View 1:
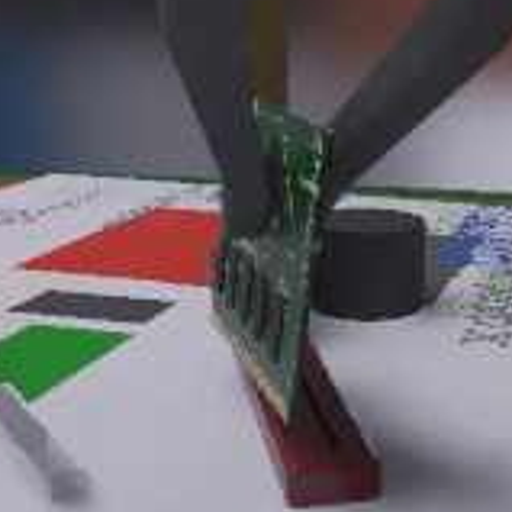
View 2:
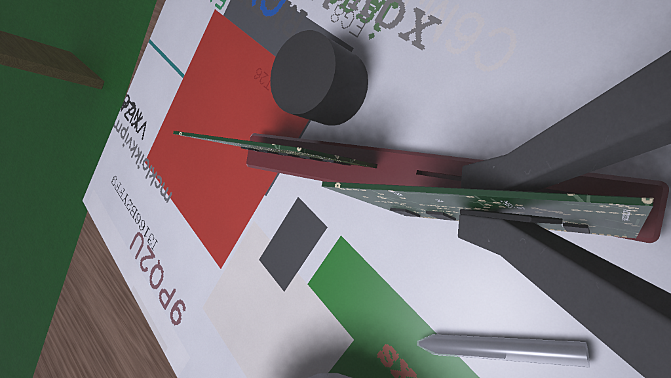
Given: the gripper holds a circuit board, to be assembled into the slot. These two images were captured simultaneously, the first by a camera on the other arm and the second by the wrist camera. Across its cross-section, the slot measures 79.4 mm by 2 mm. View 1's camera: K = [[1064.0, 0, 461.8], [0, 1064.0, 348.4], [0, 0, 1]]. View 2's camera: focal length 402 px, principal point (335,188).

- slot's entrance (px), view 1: (304,386)
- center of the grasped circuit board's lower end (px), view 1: (246,365)
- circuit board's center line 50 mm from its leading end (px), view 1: (272,159)
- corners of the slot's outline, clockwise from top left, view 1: (277,338), (284,338), (340,447), (331,448)
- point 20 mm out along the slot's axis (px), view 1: (304,309)
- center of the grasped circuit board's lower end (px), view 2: (503,223)
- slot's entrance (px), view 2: (511,186)
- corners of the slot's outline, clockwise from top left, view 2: (419,170), (634,201), (633,207), (418,174)
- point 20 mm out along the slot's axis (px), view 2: (499,182)
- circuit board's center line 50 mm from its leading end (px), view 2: (463,199)
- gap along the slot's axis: 6.7 mm
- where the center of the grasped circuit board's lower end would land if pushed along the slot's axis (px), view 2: (507,223)
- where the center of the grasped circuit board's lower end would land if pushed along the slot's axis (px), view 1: (247,391)

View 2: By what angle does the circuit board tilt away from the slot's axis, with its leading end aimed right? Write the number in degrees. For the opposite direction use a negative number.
-1

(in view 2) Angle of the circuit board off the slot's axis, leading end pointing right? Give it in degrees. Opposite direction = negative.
-1

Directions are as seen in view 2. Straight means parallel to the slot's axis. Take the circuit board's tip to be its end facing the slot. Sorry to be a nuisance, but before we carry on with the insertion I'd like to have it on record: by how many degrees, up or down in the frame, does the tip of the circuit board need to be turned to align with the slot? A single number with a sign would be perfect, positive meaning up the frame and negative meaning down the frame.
+8°

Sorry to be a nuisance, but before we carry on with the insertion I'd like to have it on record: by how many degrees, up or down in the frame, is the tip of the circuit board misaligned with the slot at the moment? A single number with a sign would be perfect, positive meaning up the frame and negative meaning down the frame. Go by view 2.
-8°

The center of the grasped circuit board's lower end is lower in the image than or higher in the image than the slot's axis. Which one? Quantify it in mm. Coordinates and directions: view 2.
lower, 14.2 mm

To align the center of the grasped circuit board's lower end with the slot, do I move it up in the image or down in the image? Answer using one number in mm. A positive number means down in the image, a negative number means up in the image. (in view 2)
-14.2

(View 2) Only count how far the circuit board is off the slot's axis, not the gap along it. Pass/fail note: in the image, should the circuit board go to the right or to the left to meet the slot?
To the right

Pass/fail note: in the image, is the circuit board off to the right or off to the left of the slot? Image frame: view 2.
Off to the left

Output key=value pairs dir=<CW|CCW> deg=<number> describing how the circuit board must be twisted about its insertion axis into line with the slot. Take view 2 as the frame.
dir=CW deg=6

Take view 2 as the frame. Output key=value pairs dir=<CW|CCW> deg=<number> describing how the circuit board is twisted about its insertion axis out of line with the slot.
dir=CCW deg=6

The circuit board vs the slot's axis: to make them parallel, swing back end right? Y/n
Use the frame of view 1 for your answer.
no

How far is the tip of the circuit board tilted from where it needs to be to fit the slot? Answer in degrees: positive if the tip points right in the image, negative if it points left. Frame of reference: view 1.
-8°
